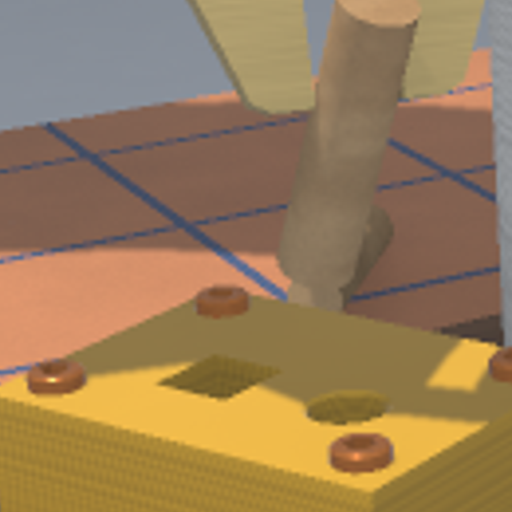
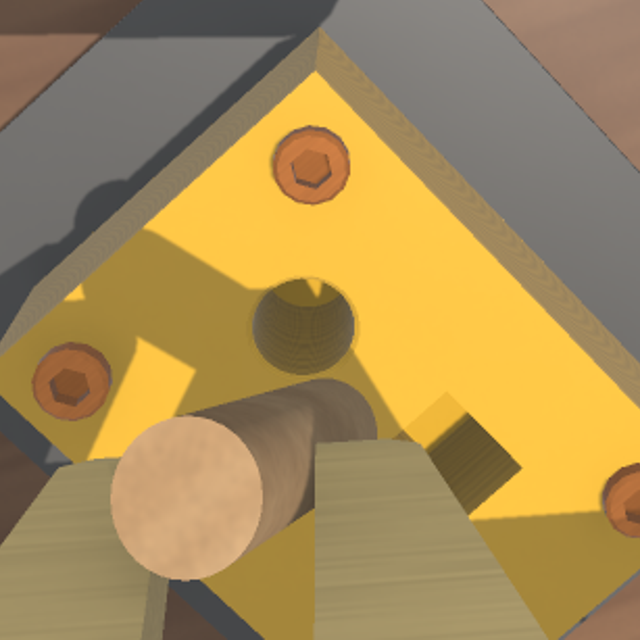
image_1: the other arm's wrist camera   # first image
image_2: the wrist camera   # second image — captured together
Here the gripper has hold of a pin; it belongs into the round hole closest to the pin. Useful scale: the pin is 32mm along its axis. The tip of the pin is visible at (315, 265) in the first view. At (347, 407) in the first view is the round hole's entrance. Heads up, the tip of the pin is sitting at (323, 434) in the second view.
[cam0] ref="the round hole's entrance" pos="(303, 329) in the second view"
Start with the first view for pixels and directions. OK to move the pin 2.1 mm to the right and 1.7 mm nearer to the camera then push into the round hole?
No. Tilt the pin's tail end 14° to the left and 20° further from the camera, pivoting on its leading end. Then make that move, and guide it straight in.

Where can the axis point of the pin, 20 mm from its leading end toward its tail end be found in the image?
(353, 105)

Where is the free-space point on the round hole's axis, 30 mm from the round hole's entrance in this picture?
(326, 128)

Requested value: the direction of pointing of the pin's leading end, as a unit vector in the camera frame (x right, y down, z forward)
[-0.24, 0.72, 0.65]

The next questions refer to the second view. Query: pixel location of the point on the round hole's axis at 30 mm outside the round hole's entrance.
(289, 515)

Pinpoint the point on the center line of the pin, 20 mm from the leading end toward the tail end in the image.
(249, 468)

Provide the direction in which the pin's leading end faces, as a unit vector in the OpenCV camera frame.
[0.13, 0.18, 0.97]

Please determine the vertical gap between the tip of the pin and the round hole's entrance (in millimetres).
15.2

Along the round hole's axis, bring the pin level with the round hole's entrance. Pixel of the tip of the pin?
(326, 350)

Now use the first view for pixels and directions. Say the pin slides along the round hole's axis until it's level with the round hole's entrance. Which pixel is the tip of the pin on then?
(326, 402)
